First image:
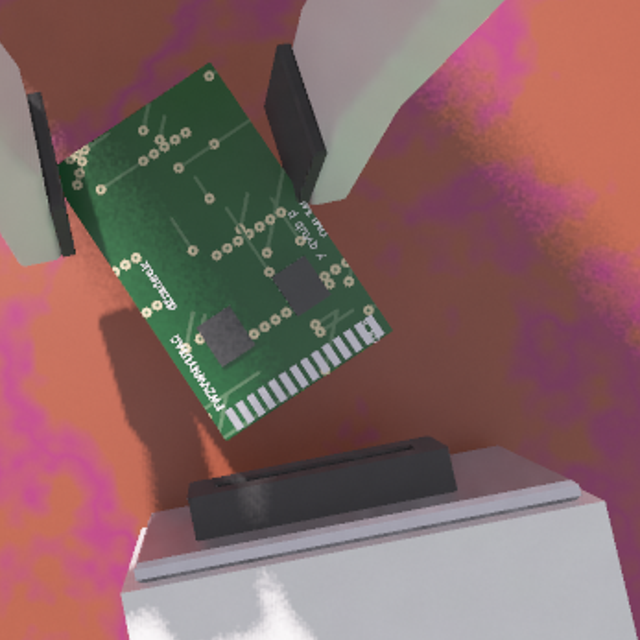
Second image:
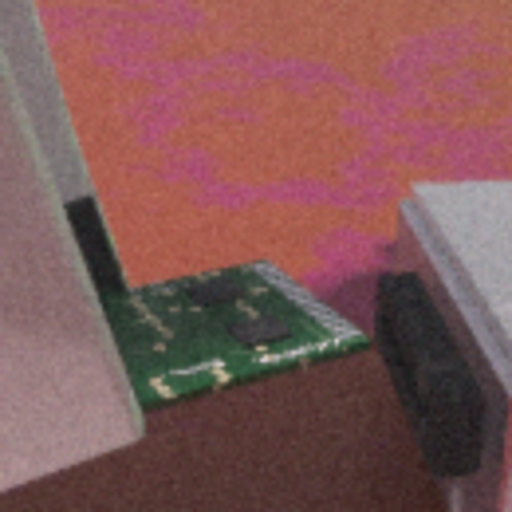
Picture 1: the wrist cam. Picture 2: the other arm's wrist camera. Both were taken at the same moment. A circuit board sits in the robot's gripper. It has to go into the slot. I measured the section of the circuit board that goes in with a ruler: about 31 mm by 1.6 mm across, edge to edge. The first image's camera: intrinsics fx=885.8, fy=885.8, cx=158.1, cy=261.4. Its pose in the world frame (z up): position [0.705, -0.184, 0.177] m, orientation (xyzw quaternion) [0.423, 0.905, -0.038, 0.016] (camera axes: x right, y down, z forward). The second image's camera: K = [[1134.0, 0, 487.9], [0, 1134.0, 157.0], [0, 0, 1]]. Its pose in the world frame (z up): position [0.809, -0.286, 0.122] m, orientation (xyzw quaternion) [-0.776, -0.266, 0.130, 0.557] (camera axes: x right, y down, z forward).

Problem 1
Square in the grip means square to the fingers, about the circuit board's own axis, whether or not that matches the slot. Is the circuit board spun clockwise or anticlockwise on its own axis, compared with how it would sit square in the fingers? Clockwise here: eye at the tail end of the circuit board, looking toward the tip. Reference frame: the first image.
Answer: Clockwise
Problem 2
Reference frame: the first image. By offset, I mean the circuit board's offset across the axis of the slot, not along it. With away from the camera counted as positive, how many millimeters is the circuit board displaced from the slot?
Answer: -12.5 mm
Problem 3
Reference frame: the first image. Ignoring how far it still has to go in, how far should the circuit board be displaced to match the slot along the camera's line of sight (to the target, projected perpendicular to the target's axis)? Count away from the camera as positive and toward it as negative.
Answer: +12.5 mm
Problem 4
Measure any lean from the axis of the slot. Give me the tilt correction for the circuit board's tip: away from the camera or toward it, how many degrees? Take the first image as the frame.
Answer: Toward the camera, 3°
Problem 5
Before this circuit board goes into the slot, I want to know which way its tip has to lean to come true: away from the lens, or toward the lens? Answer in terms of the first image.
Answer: Toward the lens
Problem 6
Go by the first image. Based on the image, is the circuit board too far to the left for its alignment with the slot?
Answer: No
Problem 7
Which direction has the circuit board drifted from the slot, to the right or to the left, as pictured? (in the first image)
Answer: It has drifted to the right.
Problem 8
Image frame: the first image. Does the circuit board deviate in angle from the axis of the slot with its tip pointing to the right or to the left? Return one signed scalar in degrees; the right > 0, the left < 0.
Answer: 22
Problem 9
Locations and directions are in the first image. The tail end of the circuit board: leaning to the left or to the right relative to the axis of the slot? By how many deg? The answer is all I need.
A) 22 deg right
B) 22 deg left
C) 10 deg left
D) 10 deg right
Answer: B
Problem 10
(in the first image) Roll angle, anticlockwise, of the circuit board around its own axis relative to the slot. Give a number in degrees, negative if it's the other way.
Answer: 0
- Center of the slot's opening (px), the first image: (312, 465)
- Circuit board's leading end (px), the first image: (309, 385)
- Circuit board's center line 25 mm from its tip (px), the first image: (219, 252)
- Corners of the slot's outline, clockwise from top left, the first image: (216, 482), (407, 445), (412, 448), (216, 486)
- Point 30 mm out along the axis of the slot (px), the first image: (275, 291)
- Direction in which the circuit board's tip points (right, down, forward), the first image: [0.55, 0.83, -0.06]
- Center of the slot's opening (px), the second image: (403, 367)
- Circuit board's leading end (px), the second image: (316, 301)
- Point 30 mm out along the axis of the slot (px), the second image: (215, 382)
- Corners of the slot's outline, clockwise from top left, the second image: (382, 309), (429, 414), (428, 435), (380, 328)
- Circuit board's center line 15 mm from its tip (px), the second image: (229, 322)
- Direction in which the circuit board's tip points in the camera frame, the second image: [0.77, -0.13, 0.63]
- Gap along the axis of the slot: 14.5 mm
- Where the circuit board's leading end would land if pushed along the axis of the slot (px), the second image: (406, 295)
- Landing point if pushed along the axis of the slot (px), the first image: (329, 478)
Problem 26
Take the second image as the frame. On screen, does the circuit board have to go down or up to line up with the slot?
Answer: Down
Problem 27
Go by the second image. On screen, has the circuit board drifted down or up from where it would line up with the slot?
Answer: Up
